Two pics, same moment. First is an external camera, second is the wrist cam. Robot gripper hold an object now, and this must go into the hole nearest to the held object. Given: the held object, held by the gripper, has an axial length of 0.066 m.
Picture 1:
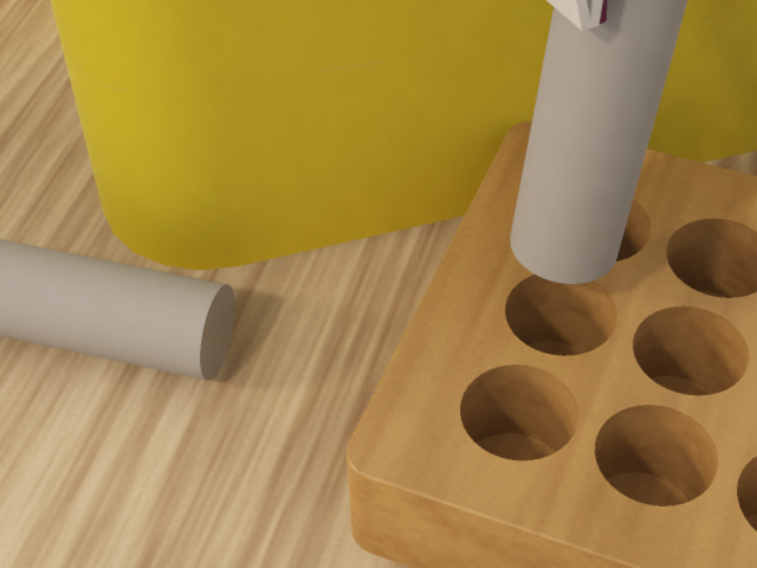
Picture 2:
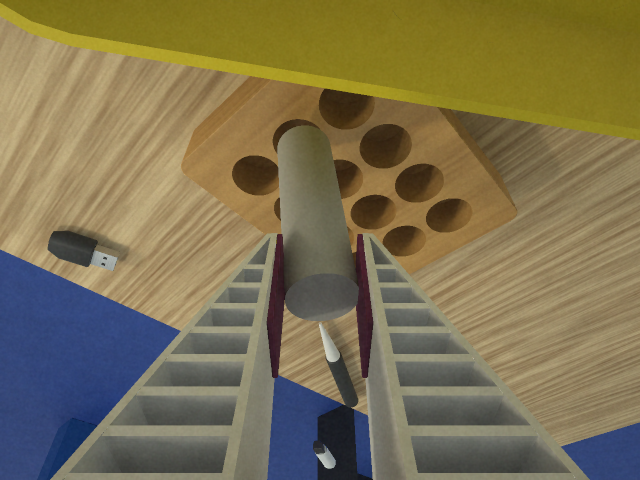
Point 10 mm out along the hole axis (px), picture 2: x=298, y=158
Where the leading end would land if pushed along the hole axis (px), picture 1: x=558, y=289
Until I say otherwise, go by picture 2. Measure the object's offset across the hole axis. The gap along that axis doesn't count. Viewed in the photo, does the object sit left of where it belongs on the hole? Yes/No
No
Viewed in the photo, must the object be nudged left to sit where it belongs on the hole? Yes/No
Yes
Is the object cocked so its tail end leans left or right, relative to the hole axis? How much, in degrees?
Right, 5 degrees
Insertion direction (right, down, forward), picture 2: [0.00, -0.70, 0.72]
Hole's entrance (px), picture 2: x=298, y=142
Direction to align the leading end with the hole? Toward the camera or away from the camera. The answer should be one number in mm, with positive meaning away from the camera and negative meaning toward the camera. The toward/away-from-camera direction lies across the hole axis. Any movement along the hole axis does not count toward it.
5
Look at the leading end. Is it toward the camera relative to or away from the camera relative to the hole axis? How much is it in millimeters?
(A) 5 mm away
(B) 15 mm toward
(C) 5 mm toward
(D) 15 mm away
C
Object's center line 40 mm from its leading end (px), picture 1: x=608, y=53
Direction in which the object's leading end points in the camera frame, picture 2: [-0.09, -0.69, 0.71]
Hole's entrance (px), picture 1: x=560, y=312
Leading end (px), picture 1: x=563, y=244
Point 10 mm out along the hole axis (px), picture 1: x=565, y=273
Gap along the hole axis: 12 mm
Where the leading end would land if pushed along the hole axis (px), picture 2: x=304, y=131
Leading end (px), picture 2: x=304, y=149
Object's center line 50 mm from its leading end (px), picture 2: x=317, y=252
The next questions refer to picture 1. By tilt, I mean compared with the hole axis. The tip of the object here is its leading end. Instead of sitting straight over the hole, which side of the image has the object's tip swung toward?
Left
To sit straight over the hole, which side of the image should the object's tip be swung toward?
Right
